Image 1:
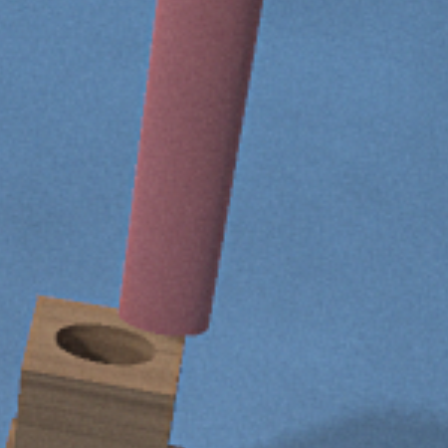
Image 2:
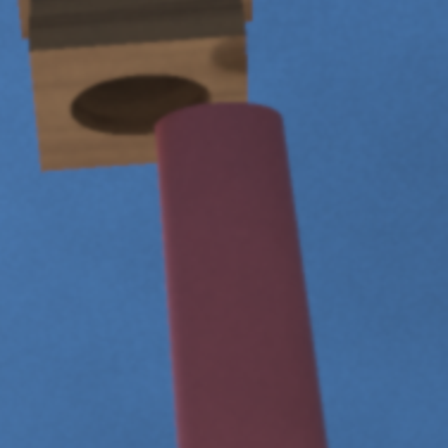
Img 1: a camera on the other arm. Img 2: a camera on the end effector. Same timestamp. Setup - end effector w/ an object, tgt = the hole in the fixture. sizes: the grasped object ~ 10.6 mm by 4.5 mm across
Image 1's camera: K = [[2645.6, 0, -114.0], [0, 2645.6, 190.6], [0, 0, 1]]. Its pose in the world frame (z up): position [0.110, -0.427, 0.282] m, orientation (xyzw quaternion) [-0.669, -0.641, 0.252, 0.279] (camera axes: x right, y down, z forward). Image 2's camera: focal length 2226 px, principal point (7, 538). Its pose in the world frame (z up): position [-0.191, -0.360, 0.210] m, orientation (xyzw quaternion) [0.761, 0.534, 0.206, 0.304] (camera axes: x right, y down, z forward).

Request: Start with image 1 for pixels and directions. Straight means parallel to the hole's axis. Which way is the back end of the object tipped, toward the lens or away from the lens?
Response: Toward the lens
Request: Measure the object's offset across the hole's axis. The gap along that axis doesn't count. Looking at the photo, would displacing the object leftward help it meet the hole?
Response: Yes
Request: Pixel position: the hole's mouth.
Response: (105, 344)
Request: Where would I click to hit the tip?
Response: (163, 321)
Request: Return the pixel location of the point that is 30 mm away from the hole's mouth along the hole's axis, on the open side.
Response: (127, 164)
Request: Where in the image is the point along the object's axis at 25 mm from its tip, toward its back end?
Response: (183, 179)
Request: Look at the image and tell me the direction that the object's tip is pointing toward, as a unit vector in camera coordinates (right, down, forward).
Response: [-0.01, 0.65, 0.76]
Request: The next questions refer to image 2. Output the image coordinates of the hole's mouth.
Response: (141, 105)
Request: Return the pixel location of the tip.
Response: (218, 122)
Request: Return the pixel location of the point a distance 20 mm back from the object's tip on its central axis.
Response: (234, 278)
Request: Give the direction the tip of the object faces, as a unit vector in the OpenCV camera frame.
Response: [0.00, -0.73, 0.69]
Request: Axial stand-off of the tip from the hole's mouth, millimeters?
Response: 4.8 mm
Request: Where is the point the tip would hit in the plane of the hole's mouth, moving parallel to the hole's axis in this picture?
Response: (215, 91)
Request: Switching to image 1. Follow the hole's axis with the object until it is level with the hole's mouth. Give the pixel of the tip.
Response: (159, 348)
